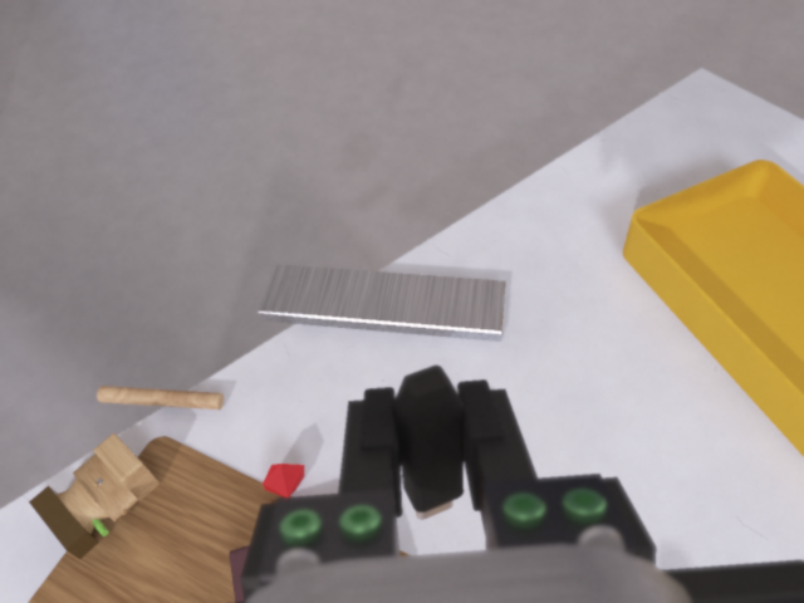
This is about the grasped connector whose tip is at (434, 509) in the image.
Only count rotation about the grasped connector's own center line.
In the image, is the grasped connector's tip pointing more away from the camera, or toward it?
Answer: Away
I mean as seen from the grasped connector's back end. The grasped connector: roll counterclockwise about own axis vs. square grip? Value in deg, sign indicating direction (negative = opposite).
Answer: 20.2
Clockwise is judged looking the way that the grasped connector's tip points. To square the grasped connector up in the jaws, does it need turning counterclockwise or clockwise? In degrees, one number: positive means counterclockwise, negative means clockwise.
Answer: -20.2
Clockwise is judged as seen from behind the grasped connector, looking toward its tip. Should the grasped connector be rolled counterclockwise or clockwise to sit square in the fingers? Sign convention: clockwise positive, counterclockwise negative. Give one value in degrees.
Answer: 20.2
